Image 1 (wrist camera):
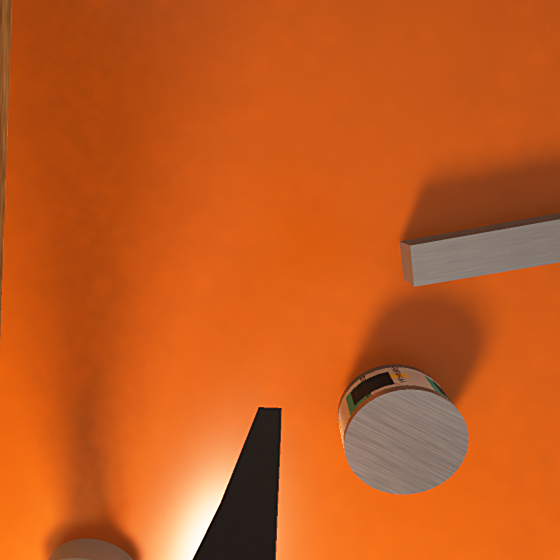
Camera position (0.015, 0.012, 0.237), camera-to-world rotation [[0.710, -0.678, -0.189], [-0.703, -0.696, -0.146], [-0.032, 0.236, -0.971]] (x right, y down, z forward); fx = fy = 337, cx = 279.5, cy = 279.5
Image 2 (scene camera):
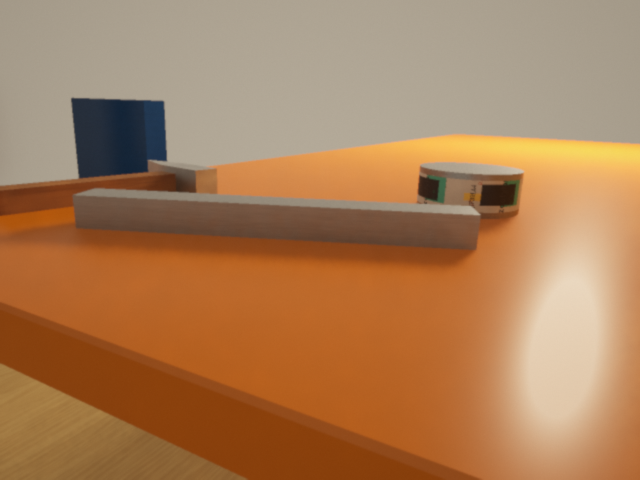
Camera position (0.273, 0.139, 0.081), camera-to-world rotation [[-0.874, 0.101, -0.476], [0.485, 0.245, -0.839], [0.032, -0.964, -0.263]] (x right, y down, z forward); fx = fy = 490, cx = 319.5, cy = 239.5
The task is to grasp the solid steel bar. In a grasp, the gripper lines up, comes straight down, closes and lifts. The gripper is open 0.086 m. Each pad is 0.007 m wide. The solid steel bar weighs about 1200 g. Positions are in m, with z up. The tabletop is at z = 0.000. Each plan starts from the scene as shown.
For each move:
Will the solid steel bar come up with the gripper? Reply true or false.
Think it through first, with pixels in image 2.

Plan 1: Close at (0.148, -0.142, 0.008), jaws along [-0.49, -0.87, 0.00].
Open fingertips: (265, 240) and (279, 209)
Their height above the table: 0.008 m
Way in: clear.
The fingers overlap it by 0.014 m from their tips.
Width at the pads: 0.027 m
Once gripped, the pads press on it head-on.
Weight: about 1200 g
Center of mass: (273, 217), 0.001 m horizontally from the middle of where it's gripped
The pads can hold that.
Answer: true

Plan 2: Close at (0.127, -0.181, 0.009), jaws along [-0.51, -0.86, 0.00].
Open fingertips: (271, 220) and (284, 196)
Their height above the table: 0.009 m
Way in: a finger hits the solid steel bar at (274, 203).
Answer: false

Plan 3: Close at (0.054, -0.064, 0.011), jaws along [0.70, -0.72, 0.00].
Open fingertips: (398, 226) and (548, 241)
Their height above the table: 0.011 m
Way in: a finger hits the solid steel bar at (390, 209).
Answer: false

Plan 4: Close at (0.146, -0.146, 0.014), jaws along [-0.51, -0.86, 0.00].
Open fingertips: (263, 228) and (280, 200)
Their height above the table: 0.014 m
Way in: clear.
The fingers overlap it by 0.008 m from their tips.
Width at the pads: 0.027 m
Once gripped, the pads press on it head-on.
Weight: about 1200 g
Center of mass: (273, 217), 0.001 m horizontally from the middle of where it's gripped
The pads can hold that.
Answer: true

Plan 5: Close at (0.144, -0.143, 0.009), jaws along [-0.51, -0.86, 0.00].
Open fingertips: (268, 237) and (284, 207)
Their height above the table: 0.009 m
Way in: clear.
The fingers overlap it by 0.013 m from their tips.
Width at the pads: 0.027 m
Once gripped, the pads press on it head-on.
Weight: about 1200 g
Center of mass: (273, 217), 0.002 m horizontally from the middle of where it's gripped
The pads can hold that.
Answer: true

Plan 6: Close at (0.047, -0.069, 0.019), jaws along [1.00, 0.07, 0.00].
Open fingertips: (423, 224) and (517, 211)
Their height above the table: 0.019 m
Way in: clear.
The fingers overlap it by 0.003 m from their tips.
They meet a corner or a slope.
That's too steep for friction to hold.
Answer: false
